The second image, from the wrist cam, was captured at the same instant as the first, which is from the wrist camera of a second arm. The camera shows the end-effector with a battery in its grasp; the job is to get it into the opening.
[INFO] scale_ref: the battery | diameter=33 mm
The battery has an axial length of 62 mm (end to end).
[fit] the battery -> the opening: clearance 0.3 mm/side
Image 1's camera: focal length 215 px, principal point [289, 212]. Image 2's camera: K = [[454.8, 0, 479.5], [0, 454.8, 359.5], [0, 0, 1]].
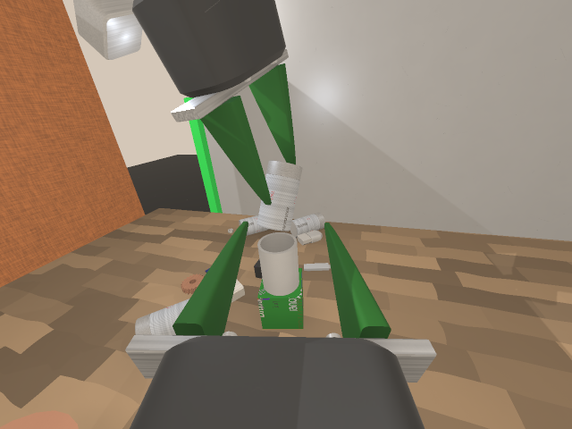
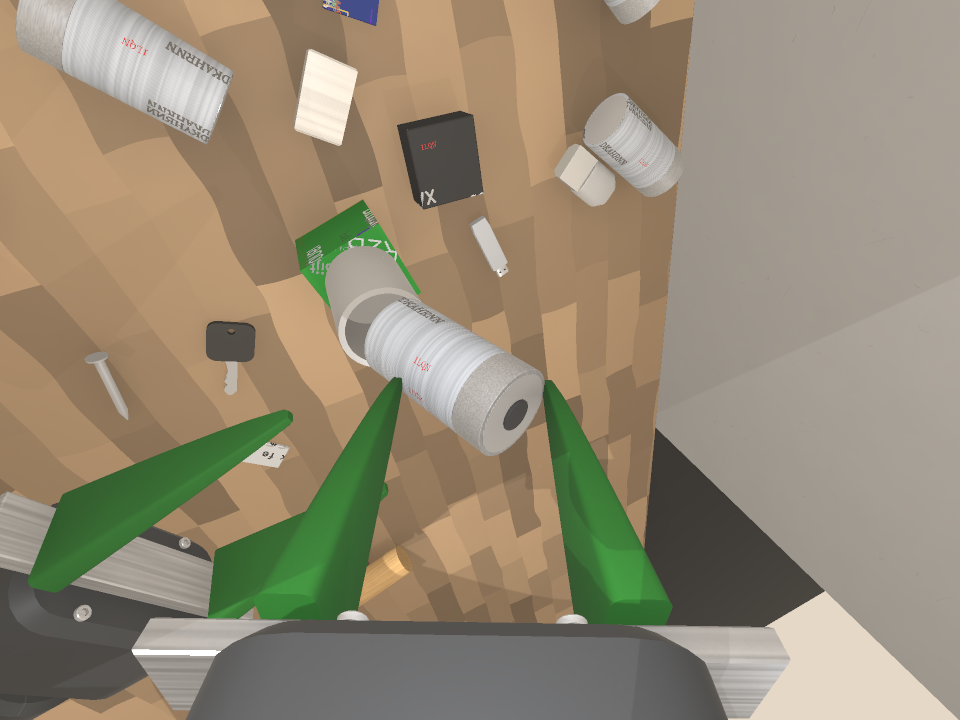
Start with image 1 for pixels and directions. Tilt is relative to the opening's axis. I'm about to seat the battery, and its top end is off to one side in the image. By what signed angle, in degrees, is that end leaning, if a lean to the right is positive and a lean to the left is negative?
17°
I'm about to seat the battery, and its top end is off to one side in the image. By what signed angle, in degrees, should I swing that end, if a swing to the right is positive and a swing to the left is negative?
-17°
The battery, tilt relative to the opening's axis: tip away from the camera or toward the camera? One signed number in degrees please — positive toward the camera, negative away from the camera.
19
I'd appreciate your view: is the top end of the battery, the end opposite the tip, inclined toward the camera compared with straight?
No
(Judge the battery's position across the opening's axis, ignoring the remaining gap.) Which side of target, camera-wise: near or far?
Far.
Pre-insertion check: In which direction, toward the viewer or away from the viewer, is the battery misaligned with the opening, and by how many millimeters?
Away from the viewer, 4.8 mm
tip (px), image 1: [273, 227]
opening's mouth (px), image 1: [277, 242]
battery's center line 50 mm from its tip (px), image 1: [283, 176]
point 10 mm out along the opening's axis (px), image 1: [276, 233]
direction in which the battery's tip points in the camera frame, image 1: [-0.19, 0.98, 0.09]
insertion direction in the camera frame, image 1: [0.06, 0.90, 0.42]
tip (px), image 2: [398, 336]
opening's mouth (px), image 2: [385, 329]
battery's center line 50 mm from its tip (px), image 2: [489, 397]
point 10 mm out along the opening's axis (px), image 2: [390, 341]
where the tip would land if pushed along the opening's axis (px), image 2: [390, 319]
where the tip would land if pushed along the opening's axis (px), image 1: [275, 239]
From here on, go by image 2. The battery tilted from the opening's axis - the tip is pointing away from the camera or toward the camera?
toward
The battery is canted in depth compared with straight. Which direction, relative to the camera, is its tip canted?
Toward the camera
